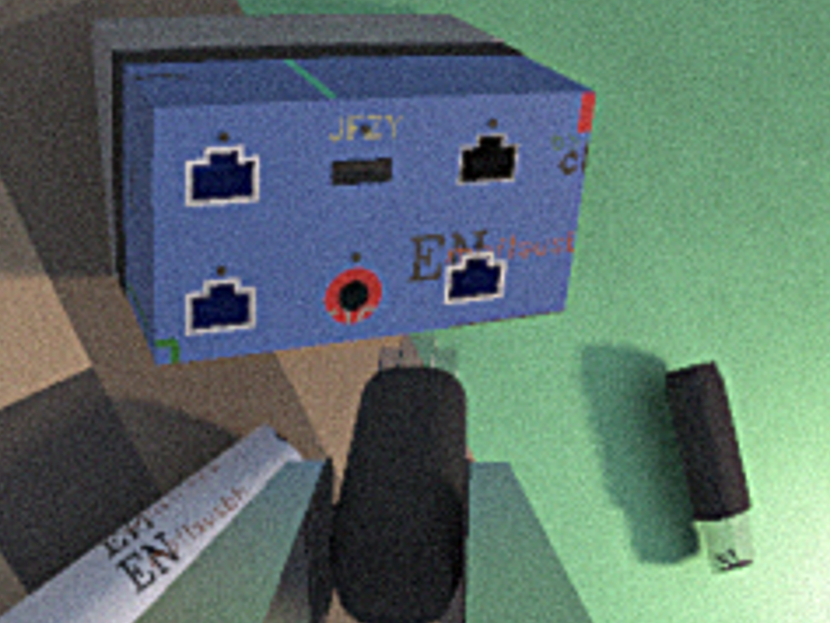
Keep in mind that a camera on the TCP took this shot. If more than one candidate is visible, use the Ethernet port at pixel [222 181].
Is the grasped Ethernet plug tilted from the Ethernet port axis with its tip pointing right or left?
right

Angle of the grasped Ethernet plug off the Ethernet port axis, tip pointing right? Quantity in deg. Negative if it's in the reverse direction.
+27

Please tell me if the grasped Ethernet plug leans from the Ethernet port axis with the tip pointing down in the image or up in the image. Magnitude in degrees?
down, 7 degrees

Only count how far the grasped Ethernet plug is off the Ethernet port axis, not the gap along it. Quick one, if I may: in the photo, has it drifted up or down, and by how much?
Down, 15.8 mm

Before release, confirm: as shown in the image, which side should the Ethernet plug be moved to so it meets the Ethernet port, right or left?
Left

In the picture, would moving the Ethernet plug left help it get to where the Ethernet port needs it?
Yes
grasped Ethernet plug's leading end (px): [420, 366]
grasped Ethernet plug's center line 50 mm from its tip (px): [397, 549]
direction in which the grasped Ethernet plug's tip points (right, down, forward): [0.00, -0.30, 0.95]
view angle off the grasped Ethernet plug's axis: 25 degrees
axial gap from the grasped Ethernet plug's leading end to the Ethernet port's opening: 50.2 mm
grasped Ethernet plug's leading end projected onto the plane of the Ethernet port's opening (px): [313, 242]
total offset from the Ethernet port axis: 22.9 mm
